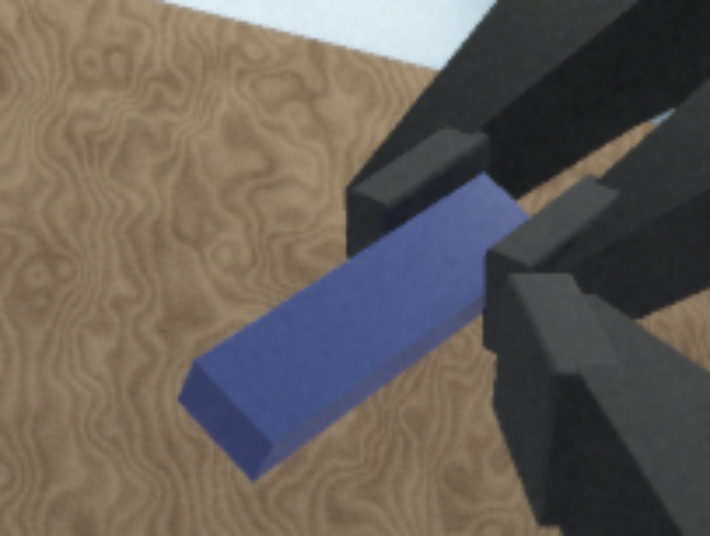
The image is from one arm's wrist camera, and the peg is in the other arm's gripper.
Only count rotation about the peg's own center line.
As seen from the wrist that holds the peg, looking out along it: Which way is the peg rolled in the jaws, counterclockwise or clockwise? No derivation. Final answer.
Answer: counterclockwise
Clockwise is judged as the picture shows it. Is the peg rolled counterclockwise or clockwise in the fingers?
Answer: clockwise
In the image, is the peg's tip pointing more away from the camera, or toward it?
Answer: toward
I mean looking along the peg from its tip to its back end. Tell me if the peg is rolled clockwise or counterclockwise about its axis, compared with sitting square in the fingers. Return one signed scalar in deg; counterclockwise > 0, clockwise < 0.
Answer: -25.5
